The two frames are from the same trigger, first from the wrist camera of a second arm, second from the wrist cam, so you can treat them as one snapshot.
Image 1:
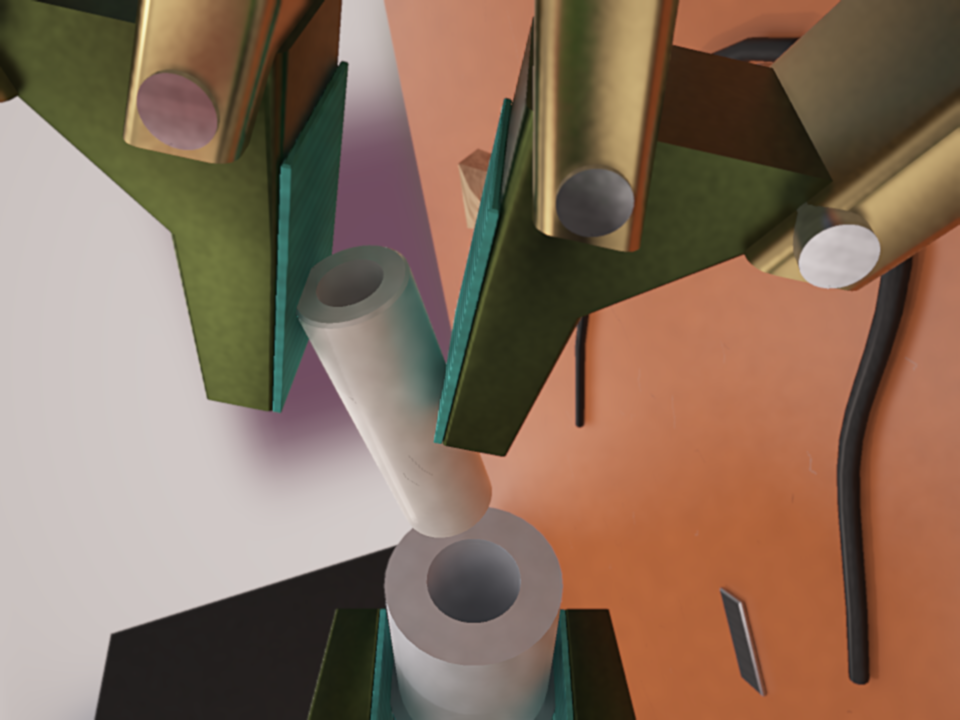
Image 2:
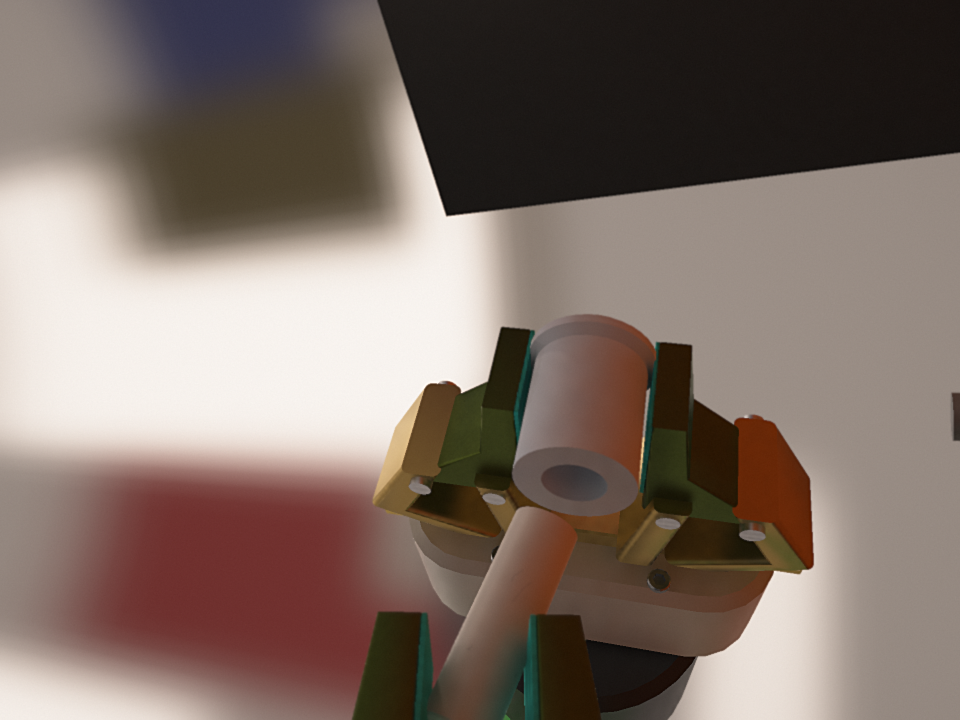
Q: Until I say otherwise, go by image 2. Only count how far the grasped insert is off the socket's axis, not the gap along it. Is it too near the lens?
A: Yes

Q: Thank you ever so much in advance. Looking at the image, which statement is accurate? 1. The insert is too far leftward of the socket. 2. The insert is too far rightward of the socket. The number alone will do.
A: 1

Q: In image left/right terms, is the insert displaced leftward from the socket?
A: Yes

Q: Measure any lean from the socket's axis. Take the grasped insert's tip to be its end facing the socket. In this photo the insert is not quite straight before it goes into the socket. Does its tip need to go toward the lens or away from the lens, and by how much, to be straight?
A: Away from the lens, 3.3°

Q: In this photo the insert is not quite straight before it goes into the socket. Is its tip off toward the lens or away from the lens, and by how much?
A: Toward the lens, 3.3°

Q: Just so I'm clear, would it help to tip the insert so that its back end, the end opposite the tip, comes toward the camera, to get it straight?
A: Yes

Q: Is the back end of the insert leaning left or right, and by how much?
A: Left, 13.1°

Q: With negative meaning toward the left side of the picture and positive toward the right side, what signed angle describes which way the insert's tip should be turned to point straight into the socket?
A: -13.1°
